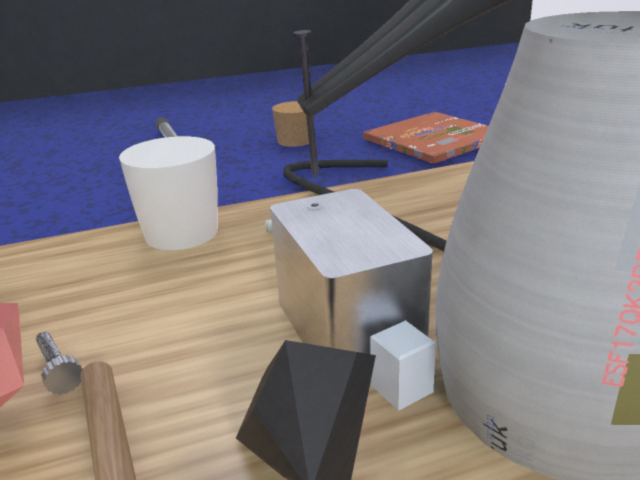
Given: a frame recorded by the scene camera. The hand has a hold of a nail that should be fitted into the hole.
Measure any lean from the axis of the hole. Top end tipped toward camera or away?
toward

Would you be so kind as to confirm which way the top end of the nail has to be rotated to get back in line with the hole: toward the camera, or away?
Away

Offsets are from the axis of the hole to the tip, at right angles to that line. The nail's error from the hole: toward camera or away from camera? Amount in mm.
Toward camera, 2.7 mm.

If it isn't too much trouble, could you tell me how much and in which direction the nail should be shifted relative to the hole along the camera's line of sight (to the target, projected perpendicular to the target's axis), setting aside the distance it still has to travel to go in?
2.7 mm away from the camera

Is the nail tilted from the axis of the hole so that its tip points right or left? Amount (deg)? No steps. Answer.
right, 2°
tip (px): (315, 179)
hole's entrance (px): (314, 205)
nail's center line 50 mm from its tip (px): (304, 55)
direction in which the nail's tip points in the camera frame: [0.08, 0.86, 0.50]
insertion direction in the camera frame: [0.05, 0.88, 0.46]

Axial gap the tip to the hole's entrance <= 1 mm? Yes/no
no
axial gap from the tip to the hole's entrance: 12.8 mm
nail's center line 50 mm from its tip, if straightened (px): (309, 53)
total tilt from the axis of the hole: 3°
